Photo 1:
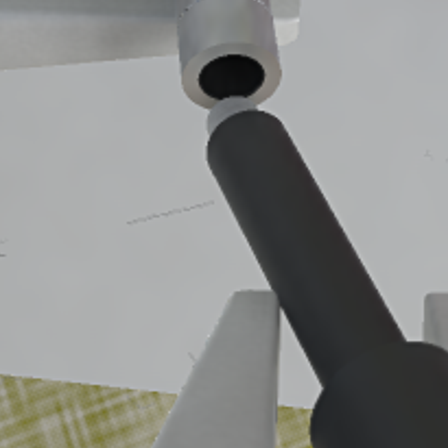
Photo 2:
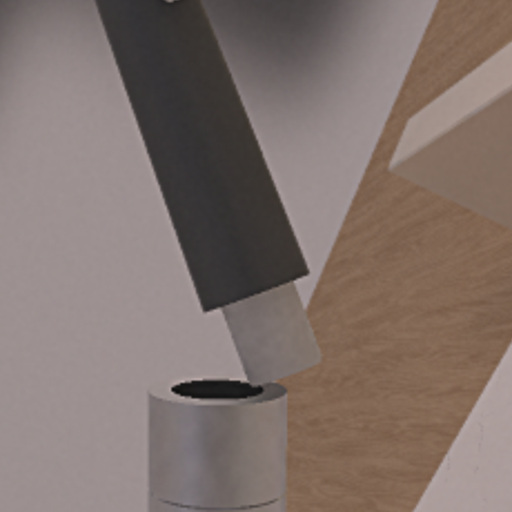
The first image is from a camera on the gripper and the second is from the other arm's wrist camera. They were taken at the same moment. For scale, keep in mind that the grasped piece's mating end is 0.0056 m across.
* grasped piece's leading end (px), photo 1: [232, 120]
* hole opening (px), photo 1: [231, 78]
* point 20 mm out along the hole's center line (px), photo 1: [252, 241]
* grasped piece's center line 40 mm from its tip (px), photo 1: [364, 363]
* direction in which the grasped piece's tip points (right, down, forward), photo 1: [-0.30, -0.37, 0.88]
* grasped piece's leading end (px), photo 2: [286, 373]
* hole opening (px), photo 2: [217, 389]
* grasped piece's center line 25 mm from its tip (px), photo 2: [166, 50]
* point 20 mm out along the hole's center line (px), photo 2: [218, 109]
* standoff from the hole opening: 1 mm
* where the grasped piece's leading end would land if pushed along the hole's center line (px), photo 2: [286, 389]
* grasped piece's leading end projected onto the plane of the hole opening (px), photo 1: [231, 111]
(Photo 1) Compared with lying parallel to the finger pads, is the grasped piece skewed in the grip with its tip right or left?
left
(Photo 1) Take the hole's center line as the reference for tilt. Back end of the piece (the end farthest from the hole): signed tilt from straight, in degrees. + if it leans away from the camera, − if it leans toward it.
-19°
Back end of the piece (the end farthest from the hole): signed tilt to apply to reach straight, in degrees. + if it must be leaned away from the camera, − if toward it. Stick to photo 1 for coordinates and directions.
19°
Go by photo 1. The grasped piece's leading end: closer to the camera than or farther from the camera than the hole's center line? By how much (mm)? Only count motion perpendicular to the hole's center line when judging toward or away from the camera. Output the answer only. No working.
farther, 5 mm
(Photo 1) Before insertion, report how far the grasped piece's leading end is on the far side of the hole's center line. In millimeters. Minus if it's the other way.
+5
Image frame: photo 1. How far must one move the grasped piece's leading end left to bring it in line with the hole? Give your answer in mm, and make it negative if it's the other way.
0
